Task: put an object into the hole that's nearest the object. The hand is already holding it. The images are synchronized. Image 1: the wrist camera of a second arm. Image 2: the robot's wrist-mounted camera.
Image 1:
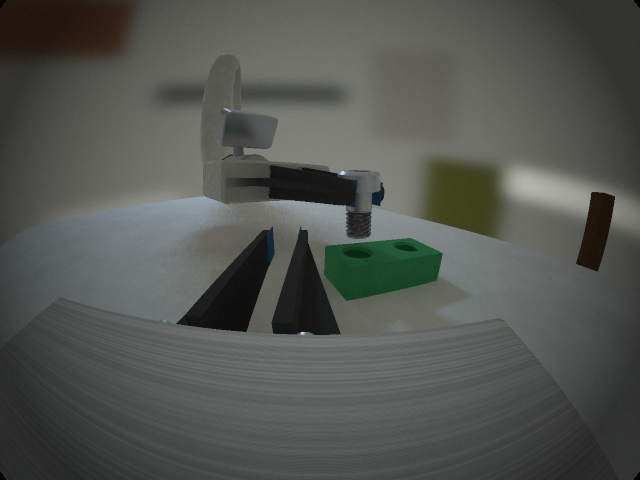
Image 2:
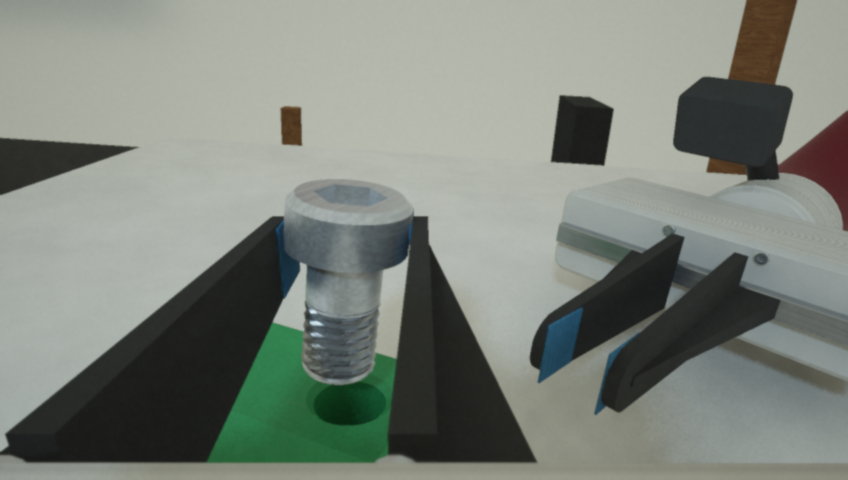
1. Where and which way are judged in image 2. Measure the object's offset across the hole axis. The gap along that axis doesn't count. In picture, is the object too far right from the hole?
No

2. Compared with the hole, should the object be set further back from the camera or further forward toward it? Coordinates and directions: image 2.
Further back

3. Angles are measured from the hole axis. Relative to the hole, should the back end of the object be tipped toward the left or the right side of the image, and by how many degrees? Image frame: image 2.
Toward the left side, 4 degrees

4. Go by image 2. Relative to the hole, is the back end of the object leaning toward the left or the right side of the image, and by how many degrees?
Toward the right side, 4 degrees
